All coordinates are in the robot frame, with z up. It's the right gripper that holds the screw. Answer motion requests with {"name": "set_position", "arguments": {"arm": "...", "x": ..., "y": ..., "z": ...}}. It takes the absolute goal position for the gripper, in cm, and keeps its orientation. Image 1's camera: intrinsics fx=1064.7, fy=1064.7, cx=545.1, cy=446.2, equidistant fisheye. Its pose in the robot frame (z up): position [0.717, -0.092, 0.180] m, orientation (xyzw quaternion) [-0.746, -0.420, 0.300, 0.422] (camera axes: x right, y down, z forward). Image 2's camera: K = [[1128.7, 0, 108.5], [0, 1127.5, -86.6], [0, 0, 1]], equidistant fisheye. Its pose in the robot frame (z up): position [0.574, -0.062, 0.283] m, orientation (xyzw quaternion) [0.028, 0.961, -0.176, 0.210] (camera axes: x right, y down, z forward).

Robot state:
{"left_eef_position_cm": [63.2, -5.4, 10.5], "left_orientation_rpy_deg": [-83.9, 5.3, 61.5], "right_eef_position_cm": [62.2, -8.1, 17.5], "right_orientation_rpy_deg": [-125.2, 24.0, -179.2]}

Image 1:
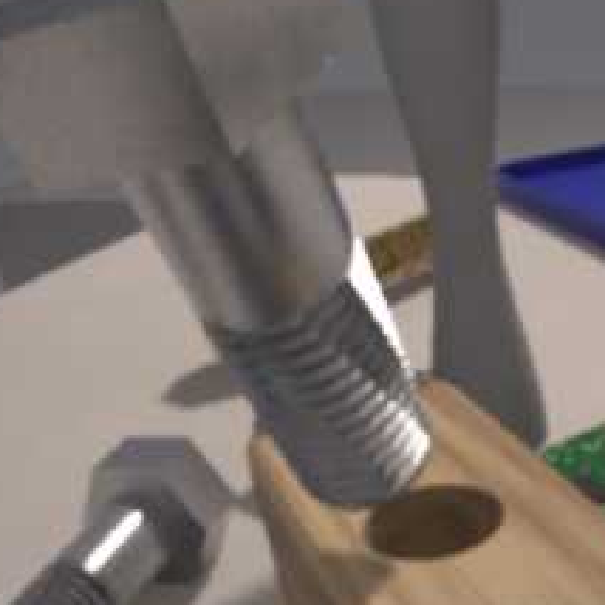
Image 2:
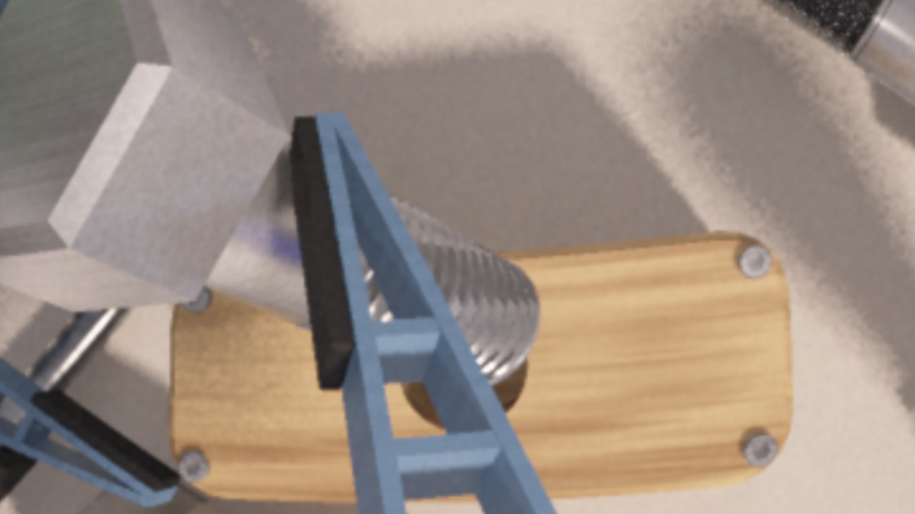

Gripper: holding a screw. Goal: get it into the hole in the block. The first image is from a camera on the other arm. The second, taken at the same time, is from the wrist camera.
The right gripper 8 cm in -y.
{"name": "set_position", "arguments": {"arm": "right", "x": 62.2, "y": -16.1, "z": 17.5}}
